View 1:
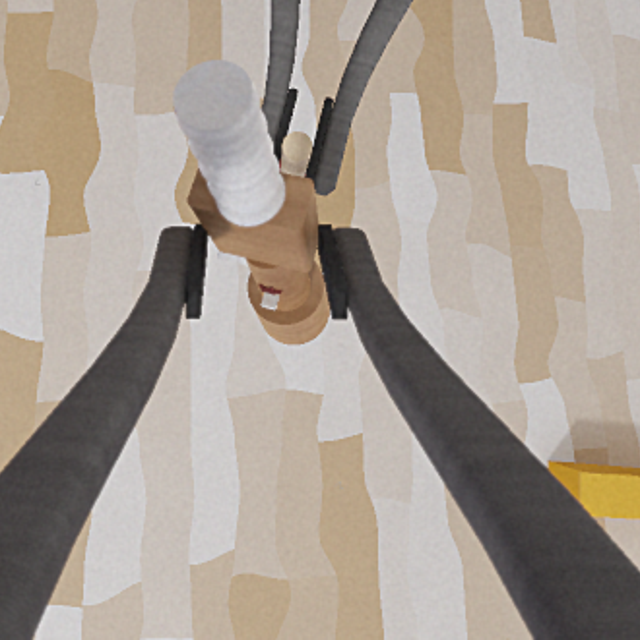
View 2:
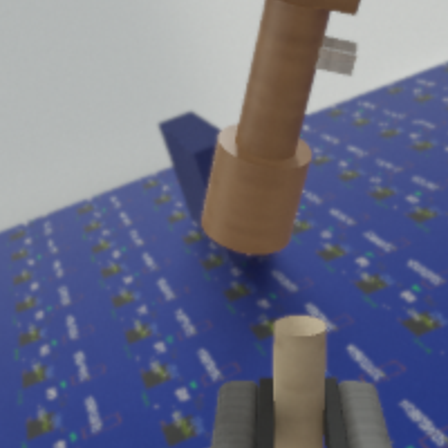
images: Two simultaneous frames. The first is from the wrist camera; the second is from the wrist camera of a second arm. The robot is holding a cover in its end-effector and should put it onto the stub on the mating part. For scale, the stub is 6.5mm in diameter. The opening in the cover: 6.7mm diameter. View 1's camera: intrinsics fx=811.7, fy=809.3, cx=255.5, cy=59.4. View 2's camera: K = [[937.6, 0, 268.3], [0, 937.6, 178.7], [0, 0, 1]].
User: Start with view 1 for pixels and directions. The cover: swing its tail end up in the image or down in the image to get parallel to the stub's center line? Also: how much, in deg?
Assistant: Down, 17°

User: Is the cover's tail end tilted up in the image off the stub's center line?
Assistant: Yes

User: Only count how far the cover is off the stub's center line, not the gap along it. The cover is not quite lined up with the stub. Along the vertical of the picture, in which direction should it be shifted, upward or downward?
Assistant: Upward

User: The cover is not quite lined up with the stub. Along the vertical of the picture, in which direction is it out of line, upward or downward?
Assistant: Downward

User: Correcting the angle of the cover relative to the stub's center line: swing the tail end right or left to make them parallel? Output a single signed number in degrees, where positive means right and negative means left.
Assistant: 8
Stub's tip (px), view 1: [297, 146]
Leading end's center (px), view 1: [294, 309]
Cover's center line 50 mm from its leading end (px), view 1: [258, 213]
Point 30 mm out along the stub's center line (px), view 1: [302, 115]
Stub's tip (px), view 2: [300, 325]
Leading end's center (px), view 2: [245, 229]
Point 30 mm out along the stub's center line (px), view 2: [303, 85]
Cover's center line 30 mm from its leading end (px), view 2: [286, 53]
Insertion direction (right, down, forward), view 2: [-0.01, 0.97, 0.24]
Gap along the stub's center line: 2.3 mm
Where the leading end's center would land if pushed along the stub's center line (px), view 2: [245, 243]
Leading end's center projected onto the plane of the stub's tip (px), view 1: [294, 309]

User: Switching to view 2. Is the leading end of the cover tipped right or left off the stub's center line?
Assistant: Left

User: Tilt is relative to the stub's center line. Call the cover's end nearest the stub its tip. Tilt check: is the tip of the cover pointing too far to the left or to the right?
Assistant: left

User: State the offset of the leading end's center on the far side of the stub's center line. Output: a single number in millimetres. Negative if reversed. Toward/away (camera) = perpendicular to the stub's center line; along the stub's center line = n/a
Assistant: 32.7
